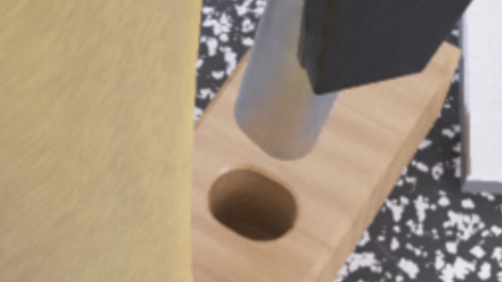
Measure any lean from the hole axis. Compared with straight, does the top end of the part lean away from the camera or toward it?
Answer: toward

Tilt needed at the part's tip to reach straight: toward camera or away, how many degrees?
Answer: Toward, 3°

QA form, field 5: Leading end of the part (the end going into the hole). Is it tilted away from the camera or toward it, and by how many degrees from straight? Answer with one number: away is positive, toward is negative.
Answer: 3°

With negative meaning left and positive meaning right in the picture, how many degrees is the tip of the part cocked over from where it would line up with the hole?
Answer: -8°

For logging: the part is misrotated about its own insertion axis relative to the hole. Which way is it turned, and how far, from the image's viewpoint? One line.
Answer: clockwise 13 degrees

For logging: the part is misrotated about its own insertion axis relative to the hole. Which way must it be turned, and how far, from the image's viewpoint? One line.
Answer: counterclockwise 13 degrees

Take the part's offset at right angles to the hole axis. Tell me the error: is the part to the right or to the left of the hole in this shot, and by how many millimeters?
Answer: To the right, 2.1 millimeters

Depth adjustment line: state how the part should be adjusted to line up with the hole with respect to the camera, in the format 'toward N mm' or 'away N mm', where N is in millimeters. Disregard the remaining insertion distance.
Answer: toward 5.7 mm

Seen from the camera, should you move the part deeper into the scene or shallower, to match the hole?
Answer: Shallower

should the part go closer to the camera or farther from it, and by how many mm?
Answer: closer to the camera, 5.7 mm
